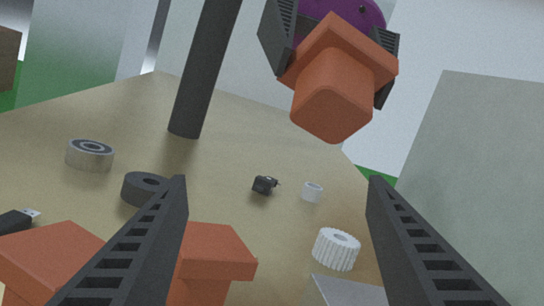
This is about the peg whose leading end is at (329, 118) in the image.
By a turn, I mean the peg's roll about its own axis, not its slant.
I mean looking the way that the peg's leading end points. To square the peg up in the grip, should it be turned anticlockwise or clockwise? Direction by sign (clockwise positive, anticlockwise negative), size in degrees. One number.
18
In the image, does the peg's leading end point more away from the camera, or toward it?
Toward
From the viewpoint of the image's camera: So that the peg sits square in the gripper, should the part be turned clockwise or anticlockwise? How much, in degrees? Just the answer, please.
18 deg anticlockwise
